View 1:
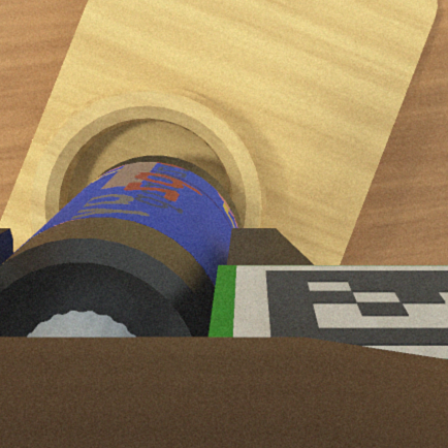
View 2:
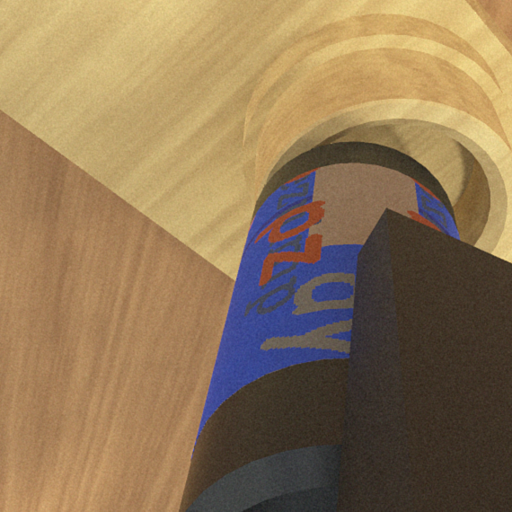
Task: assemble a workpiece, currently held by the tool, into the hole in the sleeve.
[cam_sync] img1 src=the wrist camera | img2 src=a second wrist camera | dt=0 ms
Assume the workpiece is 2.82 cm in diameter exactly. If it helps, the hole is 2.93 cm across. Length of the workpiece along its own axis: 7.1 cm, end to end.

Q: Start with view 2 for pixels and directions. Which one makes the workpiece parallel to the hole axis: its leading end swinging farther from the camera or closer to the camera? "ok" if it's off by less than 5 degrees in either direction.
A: Closer

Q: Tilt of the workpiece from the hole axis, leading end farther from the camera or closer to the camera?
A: Farther

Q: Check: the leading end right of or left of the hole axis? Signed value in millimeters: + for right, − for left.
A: -5.4

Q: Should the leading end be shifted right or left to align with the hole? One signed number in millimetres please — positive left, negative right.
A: -5.4

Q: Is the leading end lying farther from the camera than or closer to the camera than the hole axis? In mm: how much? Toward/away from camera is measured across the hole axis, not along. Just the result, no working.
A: Closer, 1.3 mm

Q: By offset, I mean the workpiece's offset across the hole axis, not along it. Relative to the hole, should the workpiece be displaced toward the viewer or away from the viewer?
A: Away from the viewer

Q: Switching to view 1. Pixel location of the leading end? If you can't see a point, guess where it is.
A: x=158, y=237

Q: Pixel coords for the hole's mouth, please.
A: x=146, y=205

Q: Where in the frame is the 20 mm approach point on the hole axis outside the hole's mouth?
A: x=140, y=213

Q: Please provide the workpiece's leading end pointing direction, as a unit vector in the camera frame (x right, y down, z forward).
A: [0.04, -0.14, 0.99]

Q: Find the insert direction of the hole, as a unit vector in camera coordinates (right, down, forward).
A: [-0.07, 0.00, 1.00]

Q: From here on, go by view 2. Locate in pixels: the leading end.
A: x=353, y=230

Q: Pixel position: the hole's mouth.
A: x=391, y=221

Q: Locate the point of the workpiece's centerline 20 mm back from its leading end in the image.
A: x=352, y=310

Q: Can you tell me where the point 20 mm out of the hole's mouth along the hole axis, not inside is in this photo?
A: x=409, y=318

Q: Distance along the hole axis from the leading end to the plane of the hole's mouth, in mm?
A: 2.3 mm

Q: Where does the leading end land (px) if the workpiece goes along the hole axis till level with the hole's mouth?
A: x=352, y=220

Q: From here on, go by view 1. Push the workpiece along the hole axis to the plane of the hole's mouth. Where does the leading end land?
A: x=158, y=236

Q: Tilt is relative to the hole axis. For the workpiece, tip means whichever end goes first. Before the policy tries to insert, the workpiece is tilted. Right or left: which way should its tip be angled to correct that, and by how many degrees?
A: Left, 6 degrees

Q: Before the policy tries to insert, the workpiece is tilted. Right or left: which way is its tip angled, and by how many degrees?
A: Right, 6 degrees
